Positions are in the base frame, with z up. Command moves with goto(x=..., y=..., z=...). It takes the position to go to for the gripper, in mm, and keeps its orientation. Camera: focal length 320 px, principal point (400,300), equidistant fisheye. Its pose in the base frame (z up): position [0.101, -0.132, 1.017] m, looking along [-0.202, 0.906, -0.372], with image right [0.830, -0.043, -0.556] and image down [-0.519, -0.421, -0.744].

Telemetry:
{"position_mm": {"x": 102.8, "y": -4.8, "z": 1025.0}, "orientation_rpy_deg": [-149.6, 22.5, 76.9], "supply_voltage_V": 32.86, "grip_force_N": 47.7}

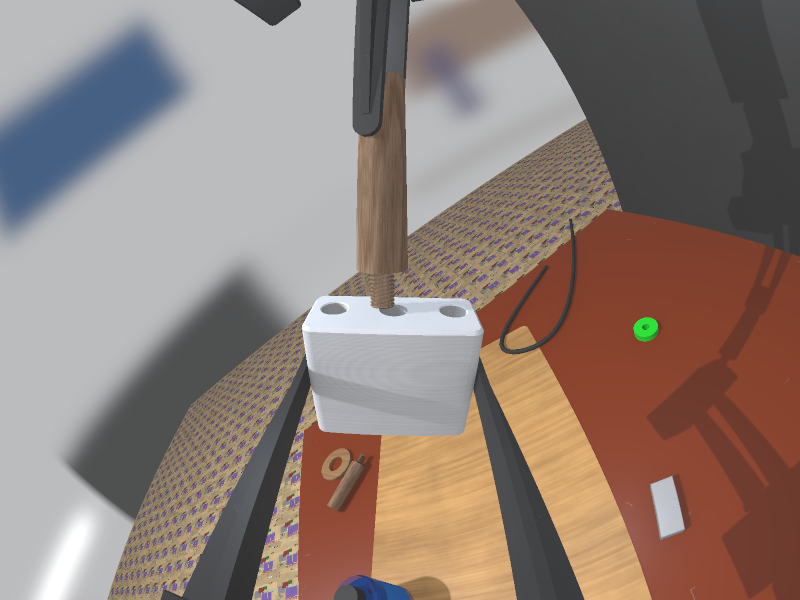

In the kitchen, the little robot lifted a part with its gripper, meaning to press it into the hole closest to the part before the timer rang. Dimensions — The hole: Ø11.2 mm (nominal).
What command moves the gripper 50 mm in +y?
goto(x=102.8, y=45.2, z=1025.0)
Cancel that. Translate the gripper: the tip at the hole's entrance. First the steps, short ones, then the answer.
Now at {"x": 102.8, "y": -4.8, "z": 1025.0}
Move by {"x": 2.9, "y": -0.4, "z": -3.8}
x: 102.8 + 2.9 = 105.7
y: -4.8 - 0.4 = -5.2
z: 1025.0 - 3.8 = 1021.2
Final answer: goto(x=105.7, y=-5.2, z=1021.2)
